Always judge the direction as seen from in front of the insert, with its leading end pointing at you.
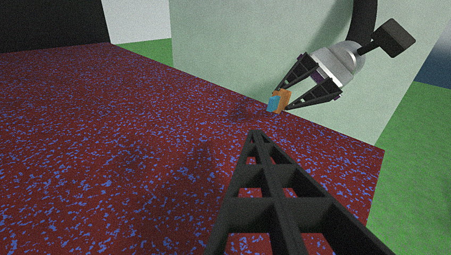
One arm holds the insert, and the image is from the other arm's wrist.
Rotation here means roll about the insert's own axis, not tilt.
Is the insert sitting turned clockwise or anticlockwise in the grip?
anticlockwise
